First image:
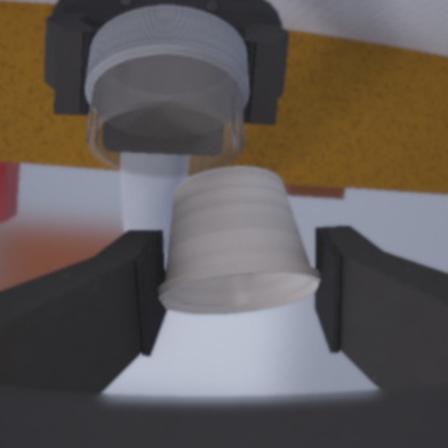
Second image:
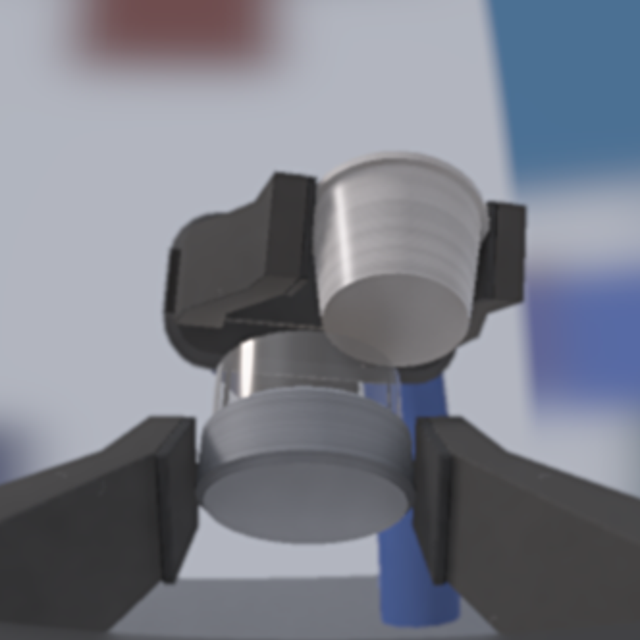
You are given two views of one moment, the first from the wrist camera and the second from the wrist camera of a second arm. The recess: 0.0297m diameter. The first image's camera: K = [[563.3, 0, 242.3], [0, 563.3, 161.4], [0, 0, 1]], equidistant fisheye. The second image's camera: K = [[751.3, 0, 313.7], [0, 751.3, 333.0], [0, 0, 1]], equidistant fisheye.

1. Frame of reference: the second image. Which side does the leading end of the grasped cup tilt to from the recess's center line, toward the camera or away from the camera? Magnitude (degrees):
Toward, 1°
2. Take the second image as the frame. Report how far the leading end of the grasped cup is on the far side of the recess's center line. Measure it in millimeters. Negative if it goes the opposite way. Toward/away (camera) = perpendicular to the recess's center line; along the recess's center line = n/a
-12.2
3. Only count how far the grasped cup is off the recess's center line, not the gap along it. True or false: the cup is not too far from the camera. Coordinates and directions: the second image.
True
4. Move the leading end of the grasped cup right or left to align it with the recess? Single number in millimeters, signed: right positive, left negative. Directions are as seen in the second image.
-15.7
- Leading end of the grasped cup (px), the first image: (228, 191)
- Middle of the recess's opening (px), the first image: (165, 144)
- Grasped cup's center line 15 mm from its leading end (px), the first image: (235, 253)
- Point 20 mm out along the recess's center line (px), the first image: (163, 235)
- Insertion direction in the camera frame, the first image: [-0.04, -0.89, 0.46]
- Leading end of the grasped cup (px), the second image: (395, 323)
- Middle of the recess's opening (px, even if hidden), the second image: (307, 386)
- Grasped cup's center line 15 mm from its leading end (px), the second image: (396, 259)
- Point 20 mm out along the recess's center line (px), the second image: (308, 300)
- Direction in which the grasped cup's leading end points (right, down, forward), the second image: [-0.08, 0.79, -0.61]
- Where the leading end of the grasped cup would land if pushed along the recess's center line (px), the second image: (397, 344)
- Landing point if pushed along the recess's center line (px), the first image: (228, 174)
